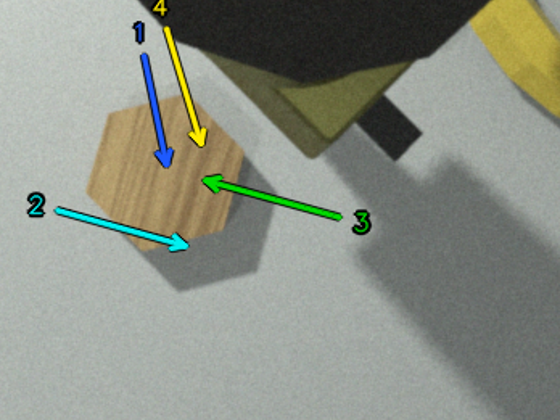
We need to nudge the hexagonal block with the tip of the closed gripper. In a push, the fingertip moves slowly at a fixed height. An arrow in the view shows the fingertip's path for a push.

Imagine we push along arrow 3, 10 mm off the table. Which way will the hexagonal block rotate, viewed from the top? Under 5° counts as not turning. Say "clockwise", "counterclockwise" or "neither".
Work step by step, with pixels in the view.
The push goes from (339, 217) to (205, 180).
In the view, it goes mostly left.
The center of mass is at (167, 172).
The push's line passes through the center of mass.
Pushing left, through the center of mass, slides it with almost no turn.
Answer: neither
